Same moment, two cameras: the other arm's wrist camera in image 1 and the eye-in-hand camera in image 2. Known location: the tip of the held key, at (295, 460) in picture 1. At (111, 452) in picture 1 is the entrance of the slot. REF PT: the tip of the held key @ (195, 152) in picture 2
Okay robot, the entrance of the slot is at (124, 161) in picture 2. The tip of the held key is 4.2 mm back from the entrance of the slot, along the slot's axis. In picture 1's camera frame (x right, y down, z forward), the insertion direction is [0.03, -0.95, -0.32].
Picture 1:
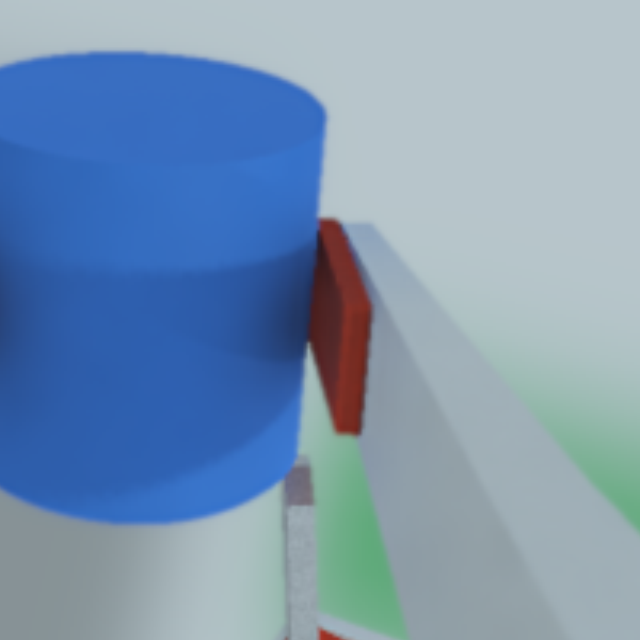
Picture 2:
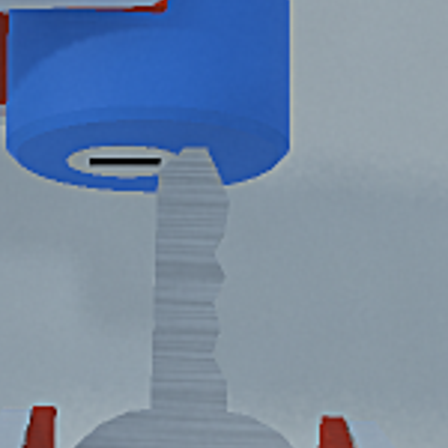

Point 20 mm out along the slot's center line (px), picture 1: (102, 630)
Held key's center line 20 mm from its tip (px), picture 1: (301, 632)
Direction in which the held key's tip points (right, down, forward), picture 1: [-0.07, -0.95, -0.29]
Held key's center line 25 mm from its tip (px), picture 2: (188, 379)
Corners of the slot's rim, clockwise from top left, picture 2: (88, 157), (160, 157), (160, 165), (89, 165)
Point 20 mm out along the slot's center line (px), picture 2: (123, 327)
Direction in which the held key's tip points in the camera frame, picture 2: [0.03, -0.96, 0.27]
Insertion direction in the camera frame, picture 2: [0.01, -0.99, 0.17]
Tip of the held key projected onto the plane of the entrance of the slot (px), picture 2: (195, 114)
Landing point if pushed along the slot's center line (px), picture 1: (299, 423)
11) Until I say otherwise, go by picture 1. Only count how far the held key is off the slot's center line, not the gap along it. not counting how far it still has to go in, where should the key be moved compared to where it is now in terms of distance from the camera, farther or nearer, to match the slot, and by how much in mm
nearer, 9.2 mm
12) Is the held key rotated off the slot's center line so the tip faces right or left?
Left
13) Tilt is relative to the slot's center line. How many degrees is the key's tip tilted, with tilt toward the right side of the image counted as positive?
-6°
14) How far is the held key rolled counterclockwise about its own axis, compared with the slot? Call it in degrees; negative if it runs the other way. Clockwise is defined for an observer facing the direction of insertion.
0
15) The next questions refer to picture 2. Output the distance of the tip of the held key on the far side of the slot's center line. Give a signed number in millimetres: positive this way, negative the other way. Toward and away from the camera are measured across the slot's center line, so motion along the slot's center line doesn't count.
-18.7
